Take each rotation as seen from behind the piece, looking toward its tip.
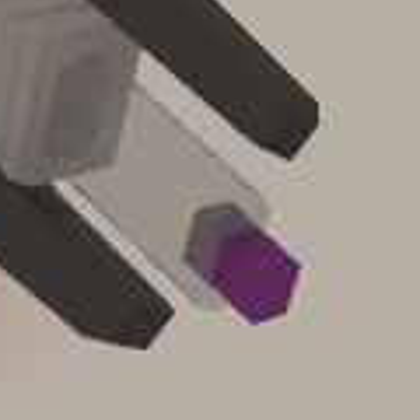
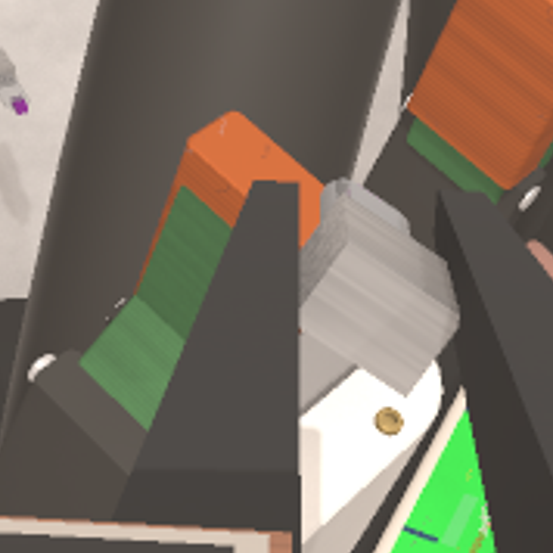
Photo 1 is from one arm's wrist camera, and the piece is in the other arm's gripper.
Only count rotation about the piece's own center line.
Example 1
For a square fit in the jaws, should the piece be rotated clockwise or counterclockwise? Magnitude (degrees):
Counterclockwise, 32 degrees

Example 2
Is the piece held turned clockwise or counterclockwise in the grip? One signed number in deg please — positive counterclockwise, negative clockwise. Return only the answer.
-32
